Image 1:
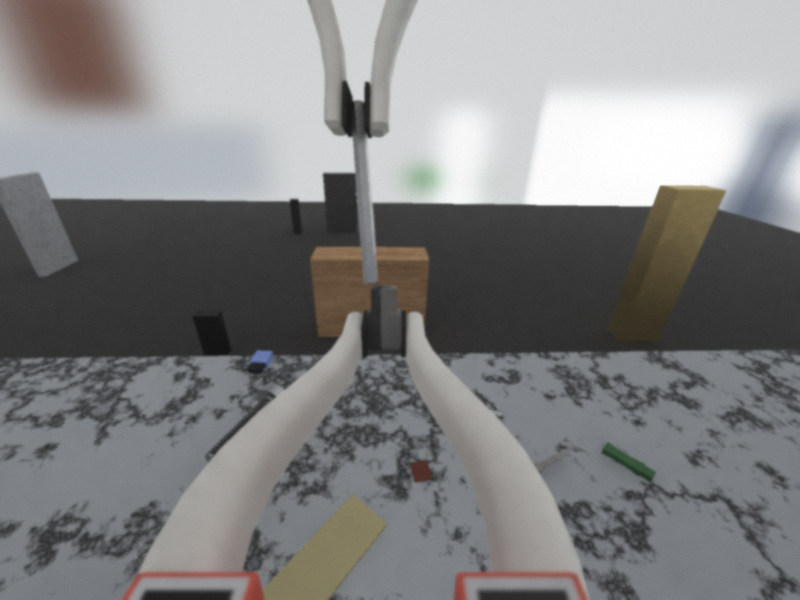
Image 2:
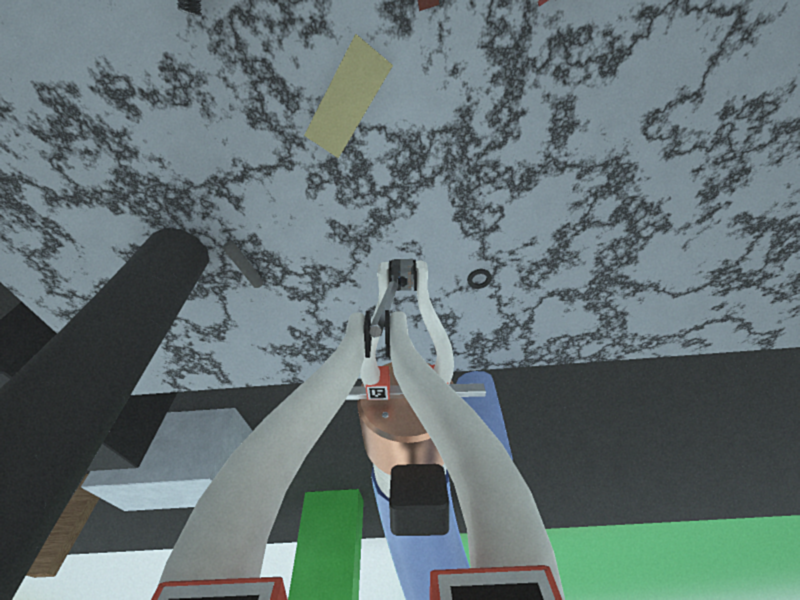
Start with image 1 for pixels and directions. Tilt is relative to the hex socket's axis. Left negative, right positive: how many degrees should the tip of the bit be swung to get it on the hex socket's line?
-4°
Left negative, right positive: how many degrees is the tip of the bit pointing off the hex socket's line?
4°
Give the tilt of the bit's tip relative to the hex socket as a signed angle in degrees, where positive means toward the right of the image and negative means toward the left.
+4°
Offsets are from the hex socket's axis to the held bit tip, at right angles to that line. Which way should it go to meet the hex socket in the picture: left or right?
Right
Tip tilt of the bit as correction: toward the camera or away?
As correction, the tip should be tilted 6° away from the camera.
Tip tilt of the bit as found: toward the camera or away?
As found, the tip is tilted 6° toward the camera.
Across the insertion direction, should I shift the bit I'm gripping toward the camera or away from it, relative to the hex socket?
I should shift it away from the camera.
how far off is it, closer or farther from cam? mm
closer, 1.1 mm
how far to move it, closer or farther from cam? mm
farther, 1.1 mm
